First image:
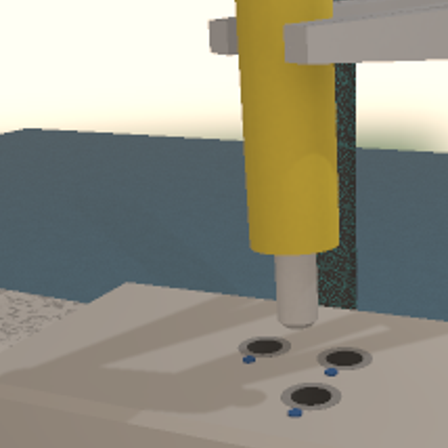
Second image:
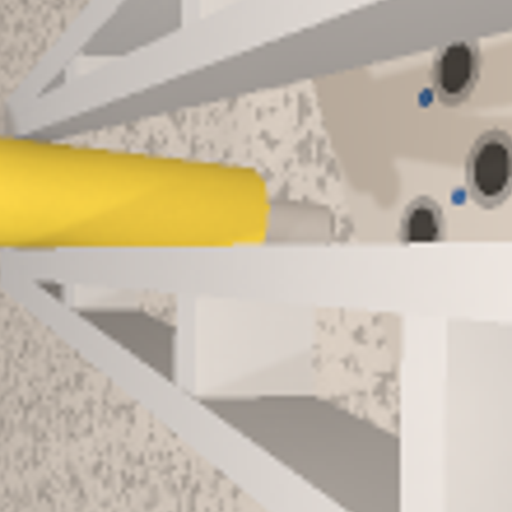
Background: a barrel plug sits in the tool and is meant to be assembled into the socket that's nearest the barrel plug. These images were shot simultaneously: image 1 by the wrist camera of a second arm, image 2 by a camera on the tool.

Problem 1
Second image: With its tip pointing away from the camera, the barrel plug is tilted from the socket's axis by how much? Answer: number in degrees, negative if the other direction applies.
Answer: 1
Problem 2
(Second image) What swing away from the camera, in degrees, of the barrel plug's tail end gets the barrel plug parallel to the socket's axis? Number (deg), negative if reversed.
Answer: 1
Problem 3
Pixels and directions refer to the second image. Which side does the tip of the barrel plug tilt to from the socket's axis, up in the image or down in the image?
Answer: Down
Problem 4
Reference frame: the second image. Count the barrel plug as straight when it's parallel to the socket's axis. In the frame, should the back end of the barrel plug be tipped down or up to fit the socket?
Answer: down
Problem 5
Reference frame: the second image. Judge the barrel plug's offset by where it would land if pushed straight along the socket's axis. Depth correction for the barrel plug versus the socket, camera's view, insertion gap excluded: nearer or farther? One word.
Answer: nearer
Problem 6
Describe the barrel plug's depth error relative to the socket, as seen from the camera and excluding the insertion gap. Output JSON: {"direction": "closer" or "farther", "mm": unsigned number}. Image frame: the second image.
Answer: {"direction": "farther", "mm": 1.9}
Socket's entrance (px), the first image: (311, 396)
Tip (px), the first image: (298, 324)
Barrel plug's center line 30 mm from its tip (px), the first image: (287, 94)
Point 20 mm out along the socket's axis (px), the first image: (307, 259)
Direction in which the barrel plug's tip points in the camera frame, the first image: [0.05, 0.95, 0.29]
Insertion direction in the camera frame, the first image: [0.03, 0.94, 0.35]
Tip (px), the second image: (326, 228)
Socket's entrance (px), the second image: (421, 232)
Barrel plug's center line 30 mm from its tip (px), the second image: (87, 201)
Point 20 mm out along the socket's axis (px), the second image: (267, 224)
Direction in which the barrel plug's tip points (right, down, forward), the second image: [0.96, 0.09, 0.27]
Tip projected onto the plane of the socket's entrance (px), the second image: (411, 232)
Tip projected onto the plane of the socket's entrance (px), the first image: (300, 400)
